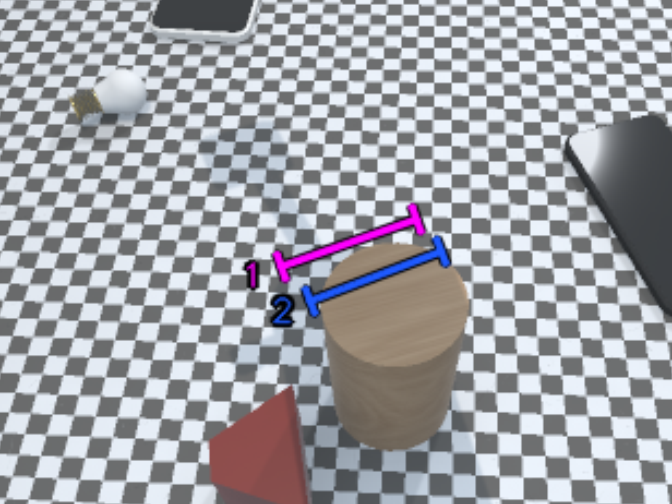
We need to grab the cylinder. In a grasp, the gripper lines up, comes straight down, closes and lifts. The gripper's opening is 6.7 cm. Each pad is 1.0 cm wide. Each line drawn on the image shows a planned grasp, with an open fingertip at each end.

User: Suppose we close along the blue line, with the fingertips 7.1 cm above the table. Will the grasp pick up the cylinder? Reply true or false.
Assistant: false
